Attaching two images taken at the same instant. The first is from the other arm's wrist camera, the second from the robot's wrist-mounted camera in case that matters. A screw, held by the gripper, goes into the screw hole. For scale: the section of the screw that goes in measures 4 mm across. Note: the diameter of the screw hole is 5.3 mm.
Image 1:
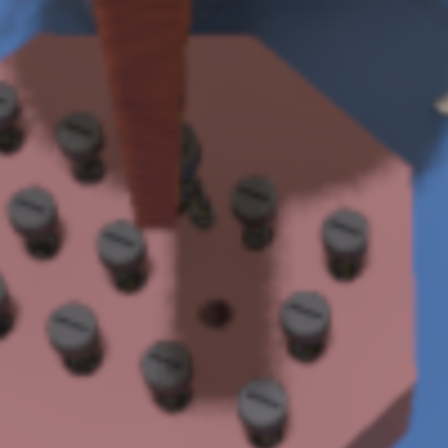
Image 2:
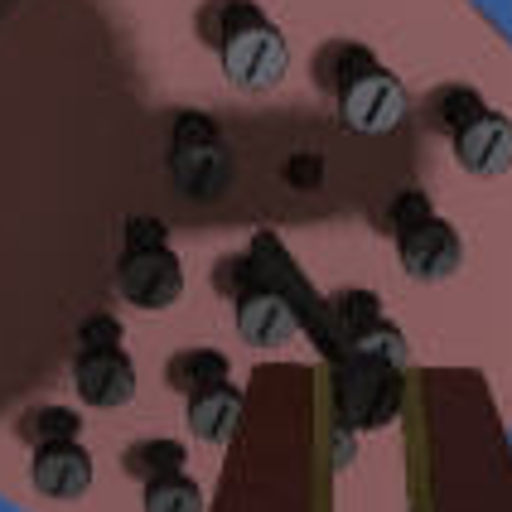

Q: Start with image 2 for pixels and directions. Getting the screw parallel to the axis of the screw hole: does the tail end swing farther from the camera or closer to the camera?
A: Closer
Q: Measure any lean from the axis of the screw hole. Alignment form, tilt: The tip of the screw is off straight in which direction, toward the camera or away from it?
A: The tip is off straight by 7° toward the camera.
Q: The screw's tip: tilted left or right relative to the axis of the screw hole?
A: Left
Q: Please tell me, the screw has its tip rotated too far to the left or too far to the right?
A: Too far to the left.
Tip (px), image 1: (204, 219)
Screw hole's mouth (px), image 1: (216, 312)
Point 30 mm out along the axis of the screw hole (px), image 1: (203, 217)
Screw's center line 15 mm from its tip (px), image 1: (189, 187)
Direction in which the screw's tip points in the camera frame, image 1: [0.04, 0.32, 0.95]
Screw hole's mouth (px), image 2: (304, 173)
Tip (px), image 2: (262, 243)
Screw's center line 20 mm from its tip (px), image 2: (327, 335)
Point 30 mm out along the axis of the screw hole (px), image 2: (346, 287)
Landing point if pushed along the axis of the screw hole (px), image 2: (246, 184)
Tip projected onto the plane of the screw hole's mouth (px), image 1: (211, 271)
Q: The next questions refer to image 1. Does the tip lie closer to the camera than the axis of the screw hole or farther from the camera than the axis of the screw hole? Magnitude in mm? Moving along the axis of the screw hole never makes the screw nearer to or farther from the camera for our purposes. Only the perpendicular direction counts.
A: 7.5 mm farther
